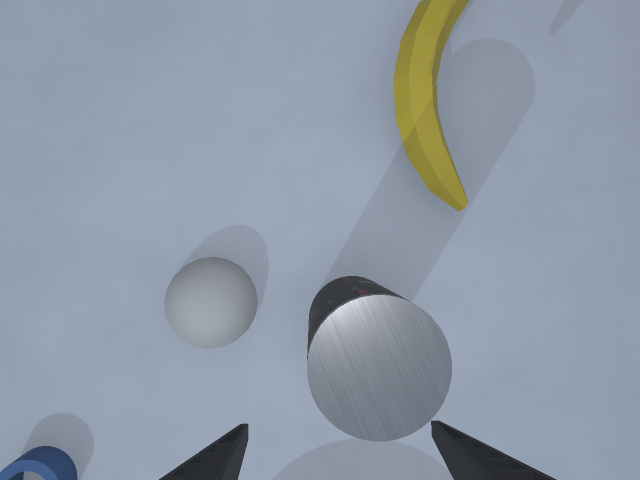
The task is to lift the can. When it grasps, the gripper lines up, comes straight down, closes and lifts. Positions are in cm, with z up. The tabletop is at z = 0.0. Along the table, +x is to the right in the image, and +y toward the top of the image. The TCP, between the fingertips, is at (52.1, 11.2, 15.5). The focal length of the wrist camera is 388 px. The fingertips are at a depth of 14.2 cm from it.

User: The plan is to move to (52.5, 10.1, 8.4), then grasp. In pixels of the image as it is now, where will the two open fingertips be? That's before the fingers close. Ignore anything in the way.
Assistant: (276, 391) and (398, 389)

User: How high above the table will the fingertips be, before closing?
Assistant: 8.4 cm

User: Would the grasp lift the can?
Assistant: No.
